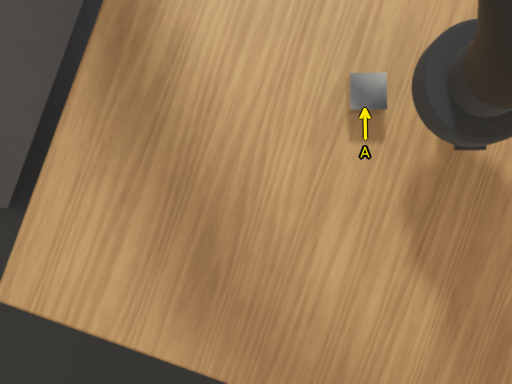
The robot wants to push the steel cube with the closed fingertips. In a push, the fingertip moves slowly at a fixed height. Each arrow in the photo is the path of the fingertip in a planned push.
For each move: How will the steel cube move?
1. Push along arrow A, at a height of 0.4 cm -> It slides along with almost no turn.
